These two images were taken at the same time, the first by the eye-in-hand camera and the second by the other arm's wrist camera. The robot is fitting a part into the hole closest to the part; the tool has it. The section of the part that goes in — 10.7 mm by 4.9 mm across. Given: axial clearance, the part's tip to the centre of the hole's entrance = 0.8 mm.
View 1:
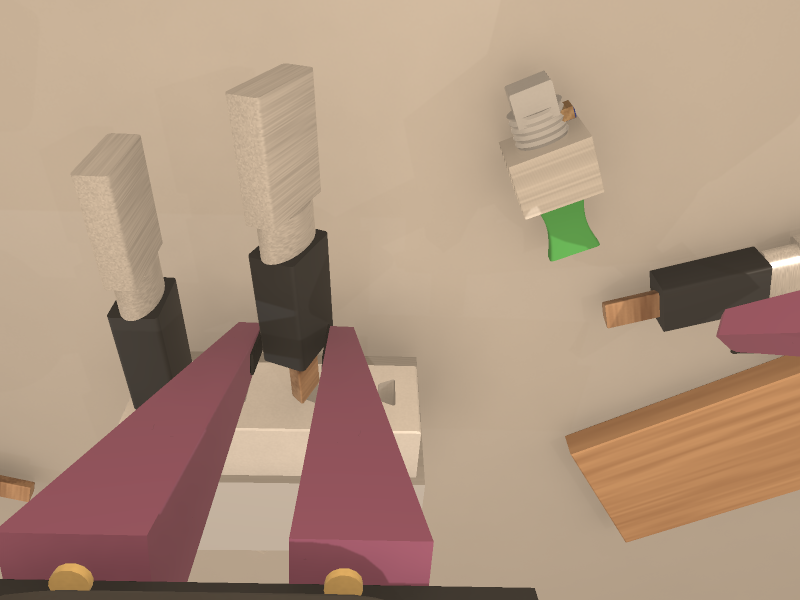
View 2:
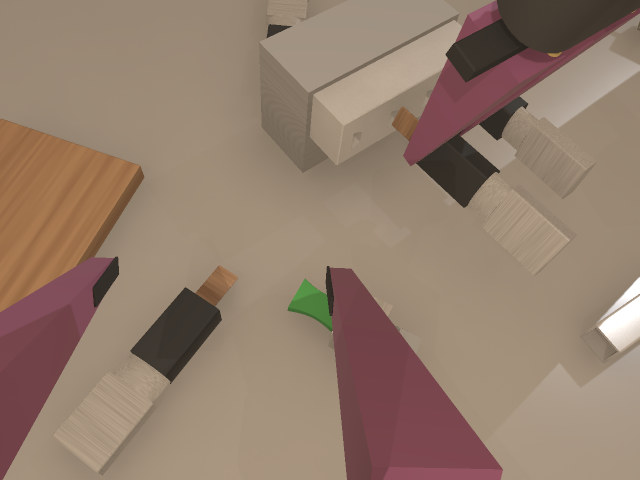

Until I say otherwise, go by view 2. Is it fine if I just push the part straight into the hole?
Not yet. Twist the part 24 degrees counterclockwise, as seen from its back end. Move the part 2.6 mm down in the image and 0.9 mm toward the camera. Then slide it straight in.
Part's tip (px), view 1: (304, 390)
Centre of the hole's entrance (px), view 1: (313, 390)
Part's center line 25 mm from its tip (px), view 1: (297, 326)
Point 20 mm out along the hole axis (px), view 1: (311, 340)
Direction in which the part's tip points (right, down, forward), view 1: [-0.02, 0.80, 0.59]
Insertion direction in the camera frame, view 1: [-0.06, 0.80, 0.60]
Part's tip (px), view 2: (399, 114)
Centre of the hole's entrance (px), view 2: (393, 117)
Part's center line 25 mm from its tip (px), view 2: (437, 149)
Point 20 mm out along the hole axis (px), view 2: (422, 146)
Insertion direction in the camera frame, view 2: [-0.61, -0.71, 0.35]
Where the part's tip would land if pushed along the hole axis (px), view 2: (398, 113)
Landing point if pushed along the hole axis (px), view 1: (304, 392)

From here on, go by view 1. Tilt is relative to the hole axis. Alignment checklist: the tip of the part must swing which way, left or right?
left

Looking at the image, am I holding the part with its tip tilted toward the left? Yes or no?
No
